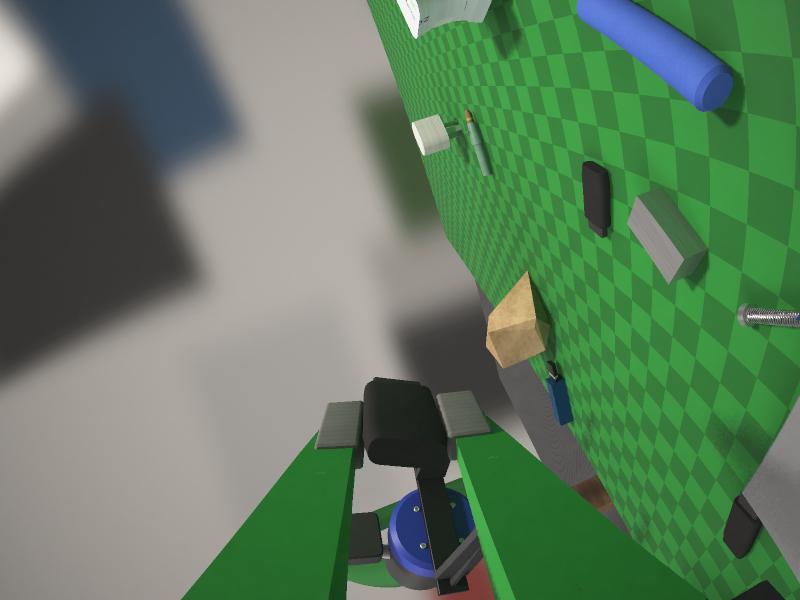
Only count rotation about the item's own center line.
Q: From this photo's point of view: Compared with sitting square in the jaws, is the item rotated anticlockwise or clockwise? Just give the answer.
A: Clockwise
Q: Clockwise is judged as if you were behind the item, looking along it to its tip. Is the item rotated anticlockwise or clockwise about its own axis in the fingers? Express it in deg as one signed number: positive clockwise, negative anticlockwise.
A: 13
